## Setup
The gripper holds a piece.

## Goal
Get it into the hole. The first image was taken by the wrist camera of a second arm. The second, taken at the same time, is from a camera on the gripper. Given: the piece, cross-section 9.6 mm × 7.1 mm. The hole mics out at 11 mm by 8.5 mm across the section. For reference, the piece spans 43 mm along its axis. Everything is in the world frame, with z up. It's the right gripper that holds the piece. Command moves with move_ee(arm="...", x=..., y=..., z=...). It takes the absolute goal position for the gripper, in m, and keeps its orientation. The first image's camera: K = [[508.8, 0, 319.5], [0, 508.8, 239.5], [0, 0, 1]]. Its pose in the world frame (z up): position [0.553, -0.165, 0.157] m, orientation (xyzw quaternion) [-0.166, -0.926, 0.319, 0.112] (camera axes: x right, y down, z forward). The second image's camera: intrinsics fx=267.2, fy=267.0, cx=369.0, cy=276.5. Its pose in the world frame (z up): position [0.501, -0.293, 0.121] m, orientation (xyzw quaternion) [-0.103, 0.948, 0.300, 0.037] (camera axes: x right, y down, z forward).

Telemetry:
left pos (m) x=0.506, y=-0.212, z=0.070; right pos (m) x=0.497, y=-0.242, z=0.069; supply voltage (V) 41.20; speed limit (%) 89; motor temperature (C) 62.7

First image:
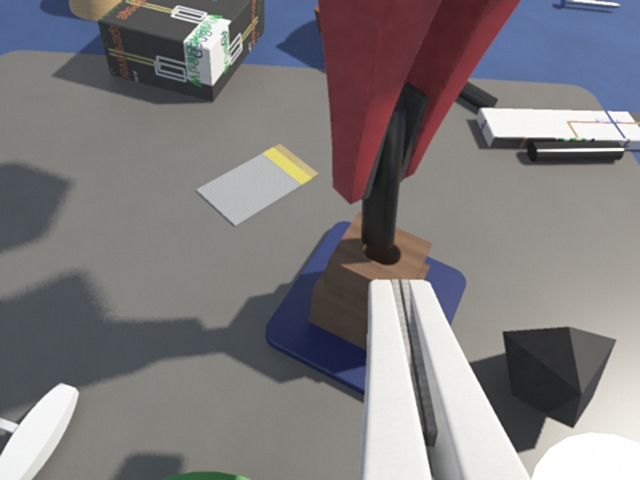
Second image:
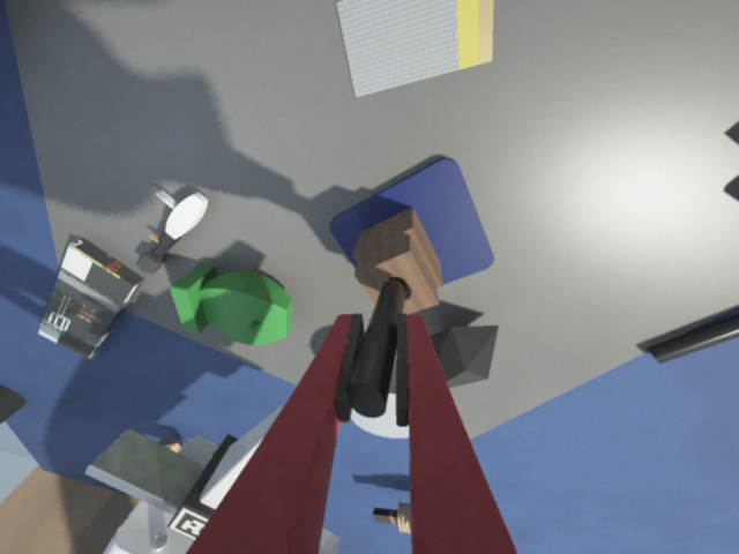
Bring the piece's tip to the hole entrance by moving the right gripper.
move_ee(arm="right", x=0.496, y=-0.240, z=0.065)

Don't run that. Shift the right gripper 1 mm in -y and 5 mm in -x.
move_ee(arm="right", x=0.492, y=-0.243, z=0.069)
